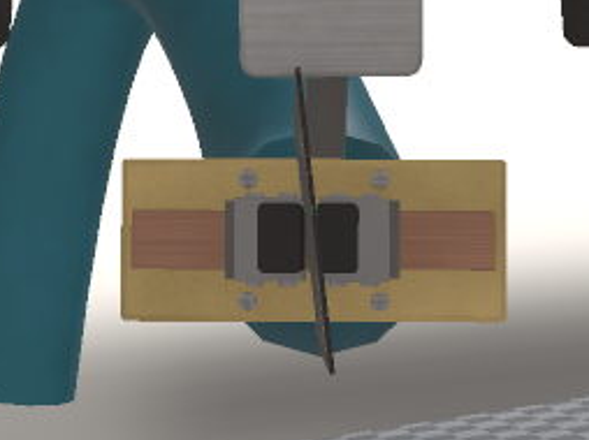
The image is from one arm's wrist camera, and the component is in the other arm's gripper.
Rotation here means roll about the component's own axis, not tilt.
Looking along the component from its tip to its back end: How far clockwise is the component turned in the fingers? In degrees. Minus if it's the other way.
-6.7
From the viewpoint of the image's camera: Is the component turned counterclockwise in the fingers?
yes
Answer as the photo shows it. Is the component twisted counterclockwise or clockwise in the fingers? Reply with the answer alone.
counterclockwise
